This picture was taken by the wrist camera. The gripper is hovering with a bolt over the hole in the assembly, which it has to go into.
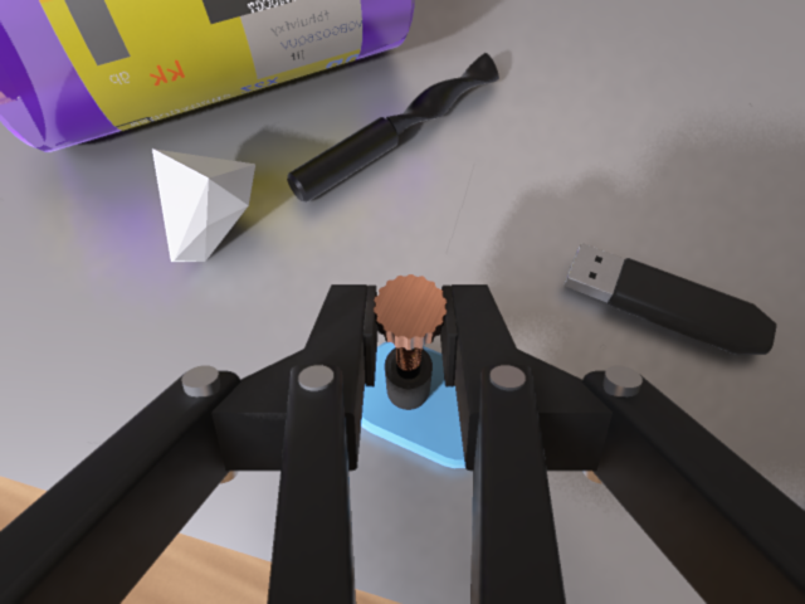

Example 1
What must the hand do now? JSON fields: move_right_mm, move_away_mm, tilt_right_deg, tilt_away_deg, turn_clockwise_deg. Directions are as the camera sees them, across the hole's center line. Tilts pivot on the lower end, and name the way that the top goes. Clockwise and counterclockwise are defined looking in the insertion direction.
{"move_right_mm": 0.0, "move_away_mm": 0.0, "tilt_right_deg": 0, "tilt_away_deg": 0, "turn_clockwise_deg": 0}

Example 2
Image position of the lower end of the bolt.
(408, 359)

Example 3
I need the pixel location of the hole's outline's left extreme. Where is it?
(395, 365)

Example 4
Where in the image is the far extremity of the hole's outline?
(408, 354)

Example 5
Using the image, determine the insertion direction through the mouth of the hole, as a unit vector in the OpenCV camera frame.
[0.01, 0.46, 0.89]

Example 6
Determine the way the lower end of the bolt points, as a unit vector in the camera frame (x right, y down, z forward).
[0.00, 0.46, 0.89]

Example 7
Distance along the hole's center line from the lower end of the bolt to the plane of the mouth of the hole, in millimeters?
3.4 mm

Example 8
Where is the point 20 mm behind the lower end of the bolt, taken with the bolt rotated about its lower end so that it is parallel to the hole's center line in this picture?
(408, 316)

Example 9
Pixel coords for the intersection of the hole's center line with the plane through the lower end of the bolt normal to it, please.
(408, 359)

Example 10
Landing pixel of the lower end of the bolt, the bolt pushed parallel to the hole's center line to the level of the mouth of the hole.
(408, 365)
